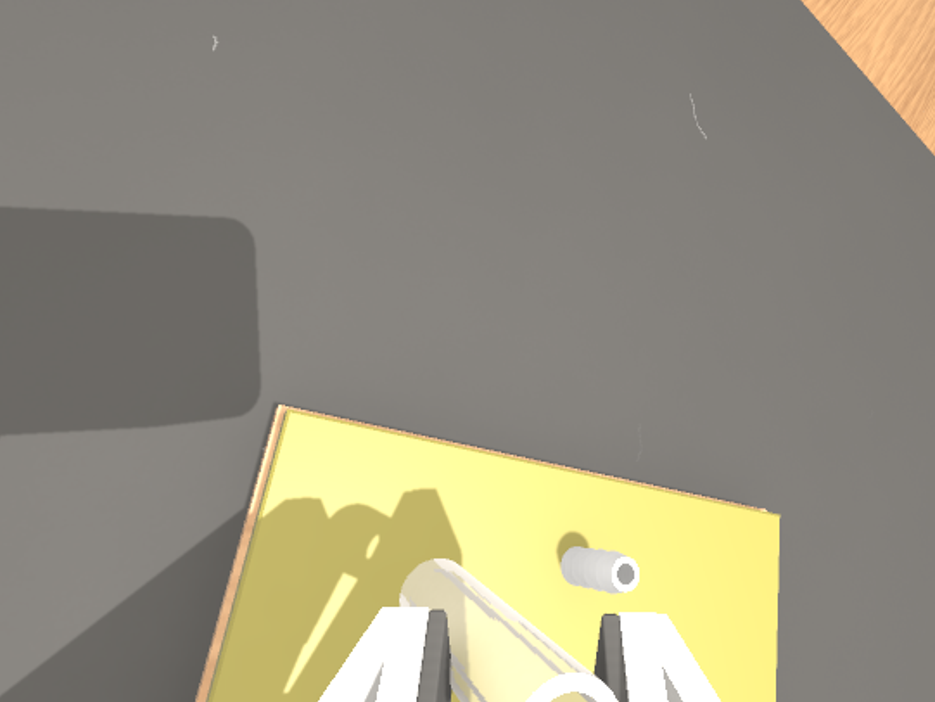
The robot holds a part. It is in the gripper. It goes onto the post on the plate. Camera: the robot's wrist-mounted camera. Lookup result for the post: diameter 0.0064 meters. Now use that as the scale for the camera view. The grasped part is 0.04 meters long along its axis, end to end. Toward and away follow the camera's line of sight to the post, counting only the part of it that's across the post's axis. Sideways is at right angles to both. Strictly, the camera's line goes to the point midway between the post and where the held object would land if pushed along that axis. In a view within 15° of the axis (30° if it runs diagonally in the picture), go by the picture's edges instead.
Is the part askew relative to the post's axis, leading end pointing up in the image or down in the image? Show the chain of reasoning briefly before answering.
Leading end at [435, 596]
30 mm back along its center line: [519, 686]
If it were straight, that would be at [532, 635]
The difference has a component of 53.2 px down in the image
At about 12.14 px/mm, that's 53.2 / 12.14 = 4.4 mm
Its tail end leans asin(4.4 / 30) = 8° that way, so its leading end points up in the image
Final answer: up
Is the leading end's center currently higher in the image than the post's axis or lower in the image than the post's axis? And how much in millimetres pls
lower, 8.8 mm
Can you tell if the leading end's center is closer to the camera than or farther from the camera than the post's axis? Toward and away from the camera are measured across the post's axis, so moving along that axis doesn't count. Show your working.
Leading end at [435, 596], post at [625, 574]
Gap along the axis ≈ 3.7 mm
Pushed straight on, it lands at [427, 592]
Its miss has a component of 189.9 px closer to the camera
Scale that way ≈ 6.24 px/mm
Offset = 189.9 / 6.24 = 30.4 mm
Final answer: closer
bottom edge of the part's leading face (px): [424, 634]
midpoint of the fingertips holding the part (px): [523, 645]
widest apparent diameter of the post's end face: 35 px
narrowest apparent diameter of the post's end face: 28 px
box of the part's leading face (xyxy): [399, 557, 470, 635]
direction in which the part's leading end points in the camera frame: [-0.37, 0.12, 0.92]
